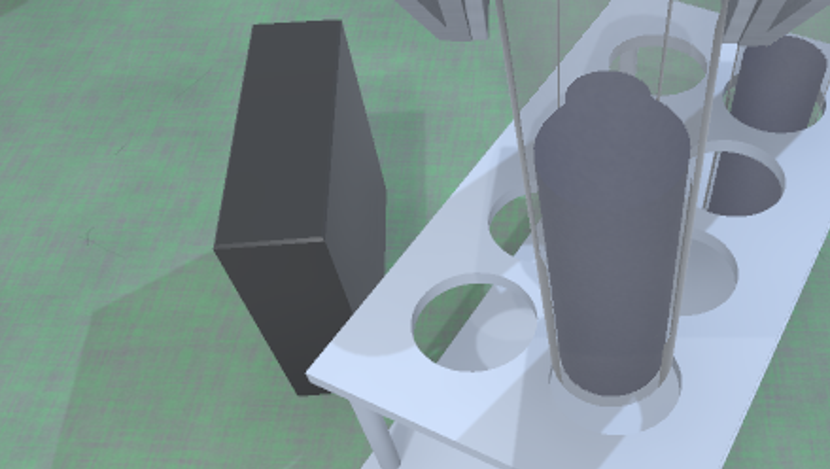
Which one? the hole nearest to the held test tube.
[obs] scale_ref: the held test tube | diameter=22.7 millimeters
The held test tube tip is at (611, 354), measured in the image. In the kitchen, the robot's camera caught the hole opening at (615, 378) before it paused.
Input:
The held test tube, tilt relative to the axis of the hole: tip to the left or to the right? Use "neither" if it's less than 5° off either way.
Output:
neither
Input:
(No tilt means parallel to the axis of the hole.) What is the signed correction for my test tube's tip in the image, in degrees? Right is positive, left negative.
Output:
-3°
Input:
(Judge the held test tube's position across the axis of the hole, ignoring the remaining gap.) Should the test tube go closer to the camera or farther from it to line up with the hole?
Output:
Closer
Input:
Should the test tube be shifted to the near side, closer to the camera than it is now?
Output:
Yes
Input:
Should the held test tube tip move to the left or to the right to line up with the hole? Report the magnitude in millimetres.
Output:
right, 1.2 mm
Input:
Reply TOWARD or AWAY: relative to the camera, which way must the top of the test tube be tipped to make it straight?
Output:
AWAY
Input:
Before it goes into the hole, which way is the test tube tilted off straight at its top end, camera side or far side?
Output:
Camera side
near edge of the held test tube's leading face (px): (606, 403)
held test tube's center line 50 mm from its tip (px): (611, 150)
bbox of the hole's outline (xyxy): [549, 326, 681, 435]
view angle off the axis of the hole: 35°
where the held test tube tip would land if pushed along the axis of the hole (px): (610, 362)
